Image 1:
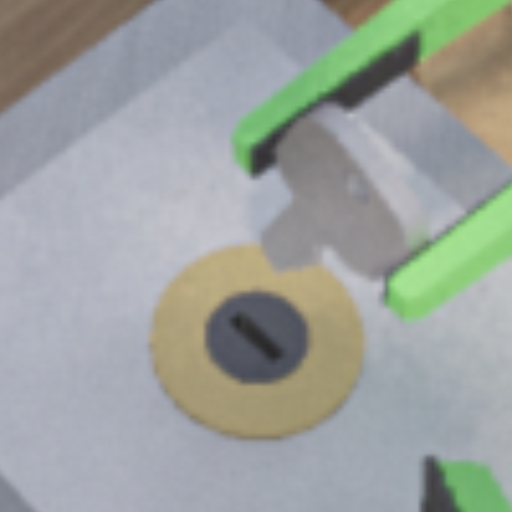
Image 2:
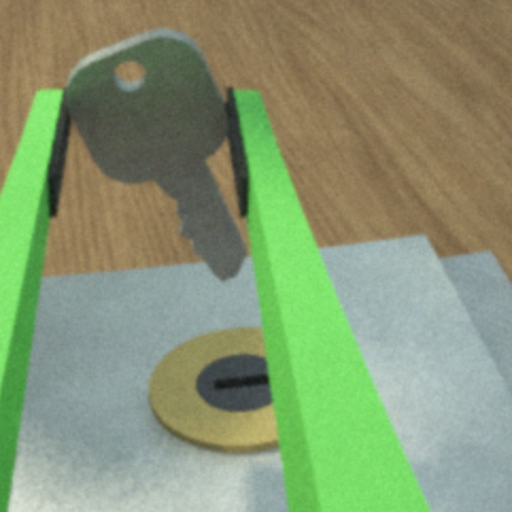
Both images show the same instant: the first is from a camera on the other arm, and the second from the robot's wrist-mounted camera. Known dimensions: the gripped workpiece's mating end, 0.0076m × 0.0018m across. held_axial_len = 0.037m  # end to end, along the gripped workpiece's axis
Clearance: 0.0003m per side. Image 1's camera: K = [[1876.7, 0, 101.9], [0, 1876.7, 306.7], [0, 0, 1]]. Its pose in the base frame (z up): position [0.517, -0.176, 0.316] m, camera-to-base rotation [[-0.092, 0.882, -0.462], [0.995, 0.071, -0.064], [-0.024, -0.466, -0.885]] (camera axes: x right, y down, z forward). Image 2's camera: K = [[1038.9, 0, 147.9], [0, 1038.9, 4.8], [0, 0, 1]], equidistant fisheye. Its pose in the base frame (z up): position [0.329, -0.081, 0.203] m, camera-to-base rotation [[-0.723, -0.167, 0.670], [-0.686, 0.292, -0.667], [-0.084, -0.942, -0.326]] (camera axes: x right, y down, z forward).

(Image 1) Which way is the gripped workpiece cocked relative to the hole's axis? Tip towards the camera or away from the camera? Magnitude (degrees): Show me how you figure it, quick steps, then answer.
Tip at (276, 261)
30 mm back along its center line: (355, 188)
If it were straight, that would be at (293, 121)
The difference has a component of 52.1 px towards the camera
At about 8.15 px/mm, that's 52.1 / 8.15 = 6.4 mm
Its rear end leans asin(6.4 / 30) = 12° that way, so its tip points away from the camera
Final answer: 12 degrees away
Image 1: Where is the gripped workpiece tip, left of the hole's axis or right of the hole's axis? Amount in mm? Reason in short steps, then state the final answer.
Tip at (276, 261), hole at (257, 337)
Gap along the axis ≈ 20.2 mm
Pushed straight in, it lands at (267, 338)
Its miss has a component of 10.7 px right
Scale that way ≈ 7.85 px/mm
Offset = 10.7 / 7.85 = 1.4 mm
Final answer: 1.4 mm right
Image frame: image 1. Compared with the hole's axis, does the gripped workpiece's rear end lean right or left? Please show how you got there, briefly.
Tip at (276, 261)
30 mm back along its center line: (355, 188)
If it were straight, that would be at (293, 121)
The difference has a component of 69.2 px right
At about 9.71 px/mm, that's 69.2 / 9.71 = 7.1 mm
Its rear end leans asin(7.1 / 30) = 14° that way, so its tip points left
Final answer: Right
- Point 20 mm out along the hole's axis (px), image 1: (265, 260)
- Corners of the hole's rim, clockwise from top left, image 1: (228, 321), (242, 310), (286, 352), (272, 364)
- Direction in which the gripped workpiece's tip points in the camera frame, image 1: [-0.18, 0.23, 0.96]
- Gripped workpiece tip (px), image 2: (228, 275)
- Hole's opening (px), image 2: (241, 382)
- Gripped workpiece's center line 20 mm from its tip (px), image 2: (172, 159)
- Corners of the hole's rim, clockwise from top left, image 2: (213, 380), (267, 374), (269, 384), (214, 390)
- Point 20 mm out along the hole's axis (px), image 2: (235, 272)
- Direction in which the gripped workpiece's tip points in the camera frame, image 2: [0.40, 0.86, 0.31]
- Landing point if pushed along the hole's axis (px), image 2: (234, 386)
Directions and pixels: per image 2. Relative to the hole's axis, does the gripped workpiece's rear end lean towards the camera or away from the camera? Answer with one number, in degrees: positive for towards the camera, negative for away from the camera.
1
